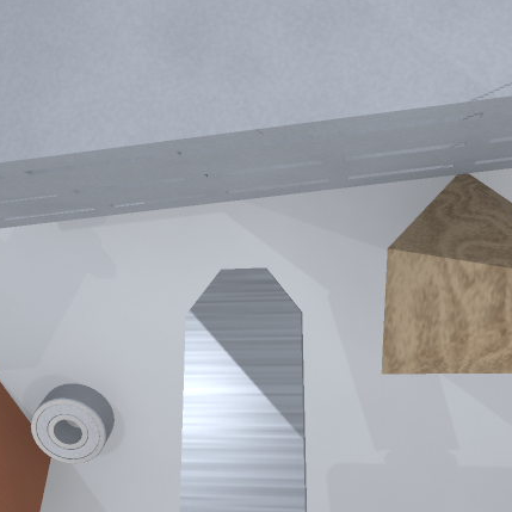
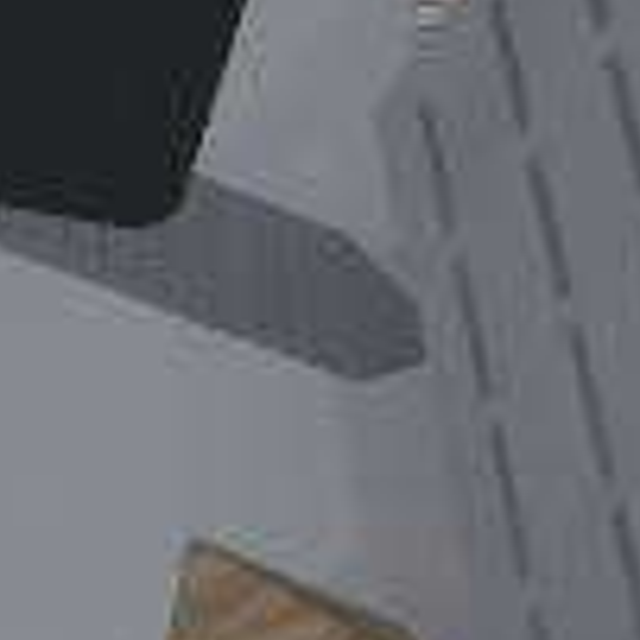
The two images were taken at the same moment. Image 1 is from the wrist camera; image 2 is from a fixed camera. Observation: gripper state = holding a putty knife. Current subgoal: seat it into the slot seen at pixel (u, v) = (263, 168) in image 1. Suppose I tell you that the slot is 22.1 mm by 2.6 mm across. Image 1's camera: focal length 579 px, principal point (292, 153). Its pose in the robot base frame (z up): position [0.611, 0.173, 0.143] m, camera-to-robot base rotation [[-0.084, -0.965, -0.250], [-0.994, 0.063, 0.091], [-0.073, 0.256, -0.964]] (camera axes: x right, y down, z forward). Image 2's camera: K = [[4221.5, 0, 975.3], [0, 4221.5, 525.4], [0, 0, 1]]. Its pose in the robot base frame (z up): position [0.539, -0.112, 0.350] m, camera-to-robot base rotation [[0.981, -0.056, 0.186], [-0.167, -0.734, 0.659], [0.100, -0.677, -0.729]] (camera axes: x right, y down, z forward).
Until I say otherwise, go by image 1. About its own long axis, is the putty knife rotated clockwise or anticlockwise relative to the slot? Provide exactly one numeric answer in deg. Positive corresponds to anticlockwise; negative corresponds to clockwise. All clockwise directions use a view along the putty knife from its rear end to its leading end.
2
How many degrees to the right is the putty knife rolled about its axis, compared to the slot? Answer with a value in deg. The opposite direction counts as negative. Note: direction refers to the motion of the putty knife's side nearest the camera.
-2
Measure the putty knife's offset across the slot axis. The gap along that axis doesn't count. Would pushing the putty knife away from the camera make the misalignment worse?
Yes
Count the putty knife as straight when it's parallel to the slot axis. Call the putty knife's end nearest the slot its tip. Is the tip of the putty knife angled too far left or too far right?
Too far right
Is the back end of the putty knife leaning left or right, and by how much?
Left, 4°
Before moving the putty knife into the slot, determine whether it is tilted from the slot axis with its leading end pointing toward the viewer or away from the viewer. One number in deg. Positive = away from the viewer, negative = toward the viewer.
0
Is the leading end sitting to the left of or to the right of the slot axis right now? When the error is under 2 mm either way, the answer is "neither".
Left
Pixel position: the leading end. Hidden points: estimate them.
(243, 268)
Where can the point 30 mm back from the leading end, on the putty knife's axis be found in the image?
(243, 447)
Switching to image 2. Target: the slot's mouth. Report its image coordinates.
(591, 400)
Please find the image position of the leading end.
(419, 333)
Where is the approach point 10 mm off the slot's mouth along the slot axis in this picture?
(508, 373)
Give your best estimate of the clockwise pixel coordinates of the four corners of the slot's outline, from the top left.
(579, 316), (616, 469), (602, 486), (566, 333)
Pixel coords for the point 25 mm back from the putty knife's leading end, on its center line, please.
(200, 248)
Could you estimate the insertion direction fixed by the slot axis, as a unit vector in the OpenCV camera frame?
[0.79, 0.25, 0.56]
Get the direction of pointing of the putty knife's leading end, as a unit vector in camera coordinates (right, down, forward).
[0.79, 0.31, 0.52]
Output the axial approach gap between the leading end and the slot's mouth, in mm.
17.7 mm
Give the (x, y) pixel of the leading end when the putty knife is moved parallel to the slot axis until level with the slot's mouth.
(566, 380)
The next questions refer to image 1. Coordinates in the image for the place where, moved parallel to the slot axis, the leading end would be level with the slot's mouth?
(237, 176)
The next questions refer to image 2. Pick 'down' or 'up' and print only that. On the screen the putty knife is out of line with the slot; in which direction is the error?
up
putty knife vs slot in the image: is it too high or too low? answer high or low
high
